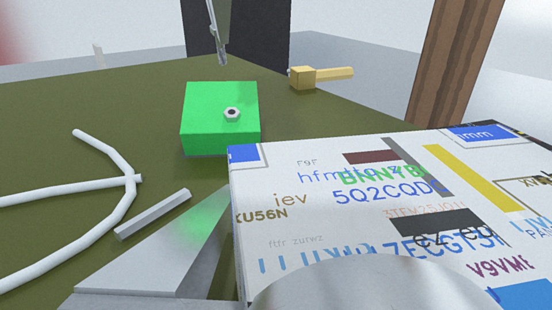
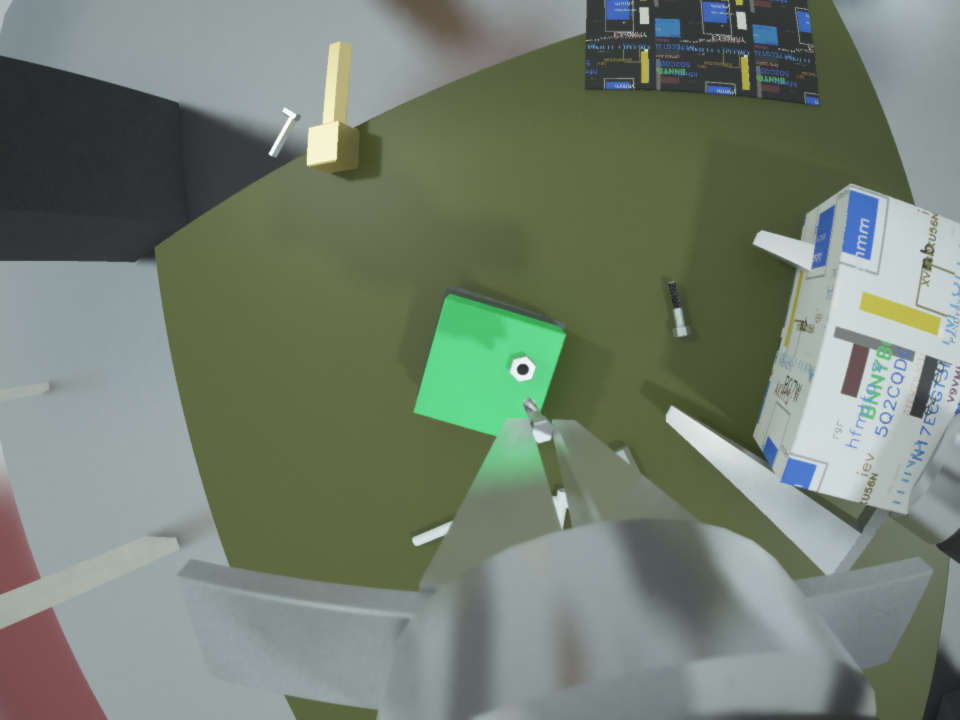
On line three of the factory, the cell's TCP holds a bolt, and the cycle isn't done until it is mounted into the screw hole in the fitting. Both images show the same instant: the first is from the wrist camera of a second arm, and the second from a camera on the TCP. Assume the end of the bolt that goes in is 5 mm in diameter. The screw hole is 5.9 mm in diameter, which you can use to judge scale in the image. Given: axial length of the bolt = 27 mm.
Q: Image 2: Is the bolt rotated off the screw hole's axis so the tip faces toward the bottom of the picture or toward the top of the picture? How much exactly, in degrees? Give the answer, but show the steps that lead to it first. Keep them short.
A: Tip at (528, 403)
20 mm back along its center line: (538, 424)
If it were straight, that would be at (532, 420)
The difference has a component of 3.6 px toward the bottom of the picture
At about 2.71 px/mm, that's 3.6 / 2.71 = 1.3 mm
Its back end leans asin(1.3 / 20) = 4° that way, so its tip points toward the top of the picture
Answer: Up, 4°

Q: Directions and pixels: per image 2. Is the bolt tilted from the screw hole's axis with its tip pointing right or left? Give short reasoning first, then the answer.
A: Tip at (528, 403)
20 mm back along its center line: (538, 424)
If it were straight, that would be at (532, 420)
The difference has a component of 5.9 px right
At about 2.86 px/mm, that's 5.9 / 2.86 = 2.1 mm
Its back end leans asin(2.1 / 20) = 6° that way, so its tip points left
Answer: Left

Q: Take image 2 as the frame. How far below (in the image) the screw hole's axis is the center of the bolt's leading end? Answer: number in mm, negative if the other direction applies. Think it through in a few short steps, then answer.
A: Tip at (528, 403), screw hole at (522, 369)
Gap along the axis ≈ 43.5 mm
Pushed straight in, it lands at (522, 376)
Its miss has a component of 6.5 px toward the bottom of the picture
Scale that way ≈ 2.09 px/mm
Offset = 6.5 / 2.09 = 3.1 mm
Answer: 3.1
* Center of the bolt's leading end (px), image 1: (223, 62)
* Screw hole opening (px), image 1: (231, 111)
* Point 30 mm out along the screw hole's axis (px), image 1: (229, 79)
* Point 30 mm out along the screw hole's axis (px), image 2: (527, 386)
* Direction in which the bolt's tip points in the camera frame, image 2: [-0.08, -0.28, 0.96]
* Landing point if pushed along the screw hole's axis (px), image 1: (227, 112)

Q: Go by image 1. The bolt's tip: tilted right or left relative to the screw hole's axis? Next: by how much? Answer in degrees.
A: Right, 2°

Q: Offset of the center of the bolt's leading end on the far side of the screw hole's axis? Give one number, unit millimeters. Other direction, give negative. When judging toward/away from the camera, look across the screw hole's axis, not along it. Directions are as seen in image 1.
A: -0.6
